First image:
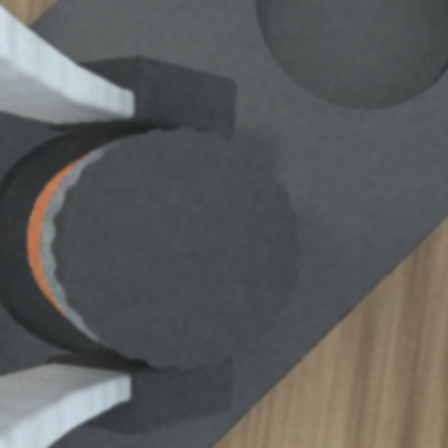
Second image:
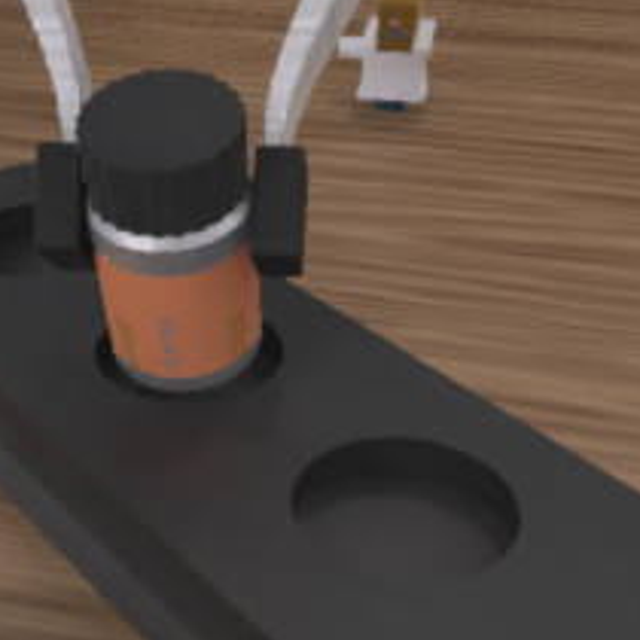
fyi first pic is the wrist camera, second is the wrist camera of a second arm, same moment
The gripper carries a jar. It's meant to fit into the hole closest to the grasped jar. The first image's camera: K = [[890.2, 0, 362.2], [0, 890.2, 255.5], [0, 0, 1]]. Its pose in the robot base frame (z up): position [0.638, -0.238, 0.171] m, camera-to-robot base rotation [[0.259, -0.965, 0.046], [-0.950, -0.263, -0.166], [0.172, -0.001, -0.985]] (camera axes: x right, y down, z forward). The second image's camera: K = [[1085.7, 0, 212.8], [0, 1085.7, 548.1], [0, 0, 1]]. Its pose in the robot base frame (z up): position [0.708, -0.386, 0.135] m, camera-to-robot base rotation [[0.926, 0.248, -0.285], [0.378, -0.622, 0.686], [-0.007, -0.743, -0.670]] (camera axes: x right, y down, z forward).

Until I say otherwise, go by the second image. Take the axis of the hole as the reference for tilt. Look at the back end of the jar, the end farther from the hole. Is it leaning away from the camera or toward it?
Toward it

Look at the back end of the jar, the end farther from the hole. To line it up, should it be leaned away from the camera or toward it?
Away

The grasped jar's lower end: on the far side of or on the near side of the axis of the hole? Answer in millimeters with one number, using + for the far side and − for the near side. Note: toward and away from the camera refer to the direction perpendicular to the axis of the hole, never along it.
-3

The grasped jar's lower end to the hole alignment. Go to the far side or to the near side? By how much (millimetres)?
Far side, 3 mm

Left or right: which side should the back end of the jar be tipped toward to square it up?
Right

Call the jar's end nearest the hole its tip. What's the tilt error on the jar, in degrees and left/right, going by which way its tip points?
4° right
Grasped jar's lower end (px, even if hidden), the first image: (119, 241)
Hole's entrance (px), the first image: (102, 242)
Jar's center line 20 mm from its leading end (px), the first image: (142, 243)
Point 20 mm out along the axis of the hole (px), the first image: (85, 239)
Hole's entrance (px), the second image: (189, 349)
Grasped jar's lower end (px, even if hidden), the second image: (187, 343)
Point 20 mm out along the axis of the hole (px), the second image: (187, 252)
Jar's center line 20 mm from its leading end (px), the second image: (177, 260)
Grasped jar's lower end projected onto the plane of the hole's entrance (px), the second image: (188, 357)
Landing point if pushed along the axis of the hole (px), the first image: (121, 241)

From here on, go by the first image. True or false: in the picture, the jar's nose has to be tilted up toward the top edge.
False

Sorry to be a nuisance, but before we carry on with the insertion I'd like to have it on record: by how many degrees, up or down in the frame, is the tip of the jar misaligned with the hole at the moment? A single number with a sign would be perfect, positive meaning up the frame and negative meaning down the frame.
+2°
